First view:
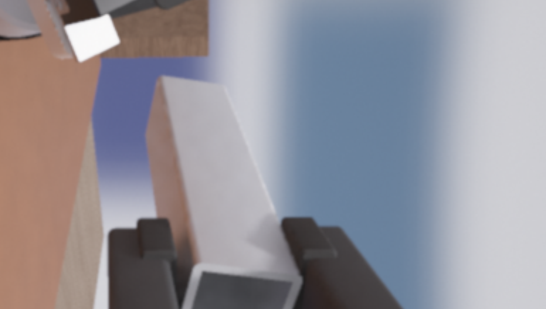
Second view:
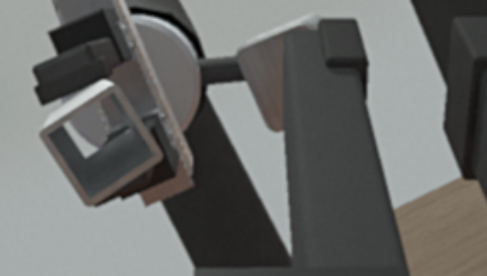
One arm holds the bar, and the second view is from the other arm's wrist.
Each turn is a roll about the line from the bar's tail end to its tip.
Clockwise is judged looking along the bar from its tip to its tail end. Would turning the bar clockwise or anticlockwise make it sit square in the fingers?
Clockwise
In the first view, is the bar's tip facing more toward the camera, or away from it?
Away
